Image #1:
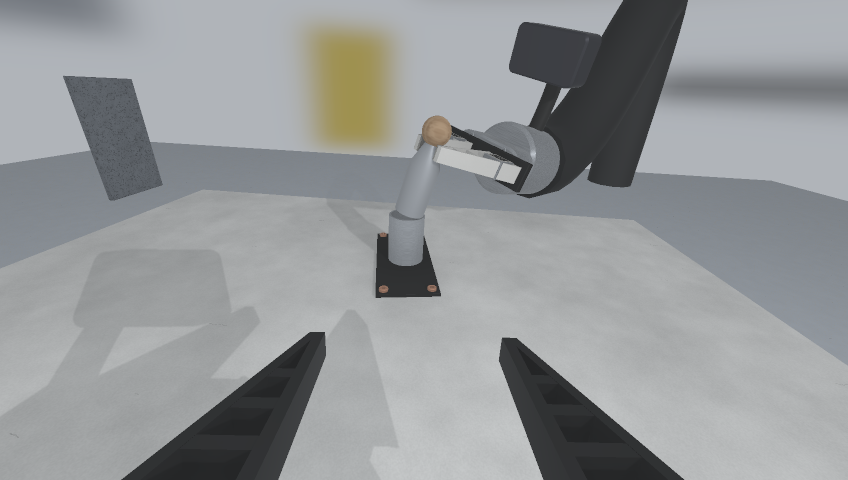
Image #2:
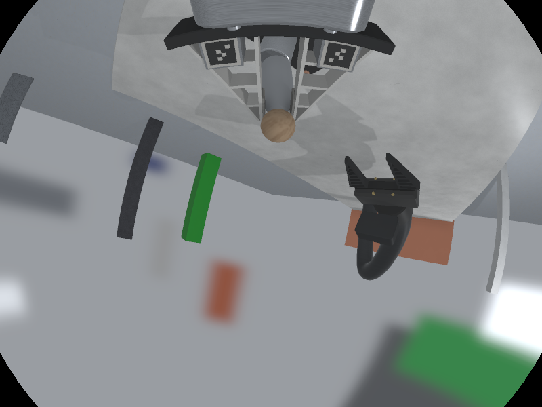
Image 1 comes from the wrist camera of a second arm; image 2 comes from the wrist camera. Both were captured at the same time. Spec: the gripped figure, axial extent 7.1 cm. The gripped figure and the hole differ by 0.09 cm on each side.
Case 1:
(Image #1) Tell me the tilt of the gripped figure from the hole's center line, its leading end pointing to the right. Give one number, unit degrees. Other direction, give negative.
-15.7
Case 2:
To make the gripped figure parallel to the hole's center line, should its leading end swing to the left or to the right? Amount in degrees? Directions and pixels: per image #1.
Right, 15.7 degrees
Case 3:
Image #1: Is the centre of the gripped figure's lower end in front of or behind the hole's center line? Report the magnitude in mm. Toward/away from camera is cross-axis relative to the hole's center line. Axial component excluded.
In front, 4.2 mm
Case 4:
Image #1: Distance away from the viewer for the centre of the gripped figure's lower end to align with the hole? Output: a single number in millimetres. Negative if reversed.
4.2
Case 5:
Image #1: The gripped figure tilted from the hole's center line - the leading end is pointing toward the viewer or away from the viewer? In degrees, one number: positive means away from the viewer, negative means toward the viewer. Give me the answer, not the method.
3.4
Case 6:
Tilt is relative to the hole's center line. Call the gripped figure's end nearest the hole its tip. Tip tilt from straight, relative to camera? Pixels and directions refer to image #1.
3.4° away from the camera.
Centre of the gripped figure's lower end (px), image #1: (409, 211)
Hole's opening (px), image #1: (406, 214)
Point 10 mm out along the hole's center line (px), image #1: (407, 201)
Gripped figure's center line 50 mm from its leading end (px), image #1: (431, 148)
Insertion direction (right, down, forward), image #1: [-0.05, 0.91, 0.42]
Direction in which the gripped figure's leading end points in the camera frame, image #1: [-0.31, 0.84, 0.45]
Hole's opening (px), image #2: (271, 61)
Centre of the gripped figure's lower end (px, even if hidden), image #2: (276, 66)
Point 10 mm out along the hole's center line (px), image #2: (269, 69)
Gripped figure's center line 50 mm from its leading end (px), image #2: (277, 111)
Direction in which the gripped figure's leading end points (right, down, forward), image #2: [0.00, -0.97, 0.26]
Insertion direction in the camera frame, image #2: [0.22, -0.97, 0.09]
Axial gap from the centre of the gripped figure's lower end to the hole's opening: 3.7 mm
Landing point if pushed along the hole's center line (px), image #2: (277, 63)
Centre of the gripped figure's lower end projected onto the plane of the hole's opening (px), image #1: (409, 216)
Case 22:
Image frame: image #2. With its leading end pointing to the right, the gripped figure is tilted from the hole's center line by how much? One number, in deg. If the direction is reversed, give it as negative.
-10.2
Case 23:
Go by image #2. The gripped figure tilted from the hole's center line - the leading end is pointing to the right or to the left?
Left
